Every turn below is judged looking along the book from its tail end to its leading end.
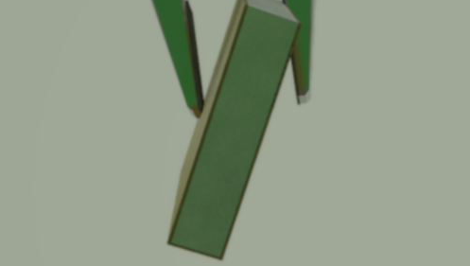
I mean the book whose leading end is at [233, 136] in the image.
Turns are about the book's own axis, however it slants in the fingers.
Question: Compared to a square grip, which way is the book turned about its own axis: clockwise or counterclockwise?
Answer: Counterclockwise
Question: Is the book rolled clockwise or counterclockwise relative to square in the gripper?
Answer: Counterclockwise
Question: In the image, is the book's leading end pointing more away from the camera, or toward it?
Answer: Toward
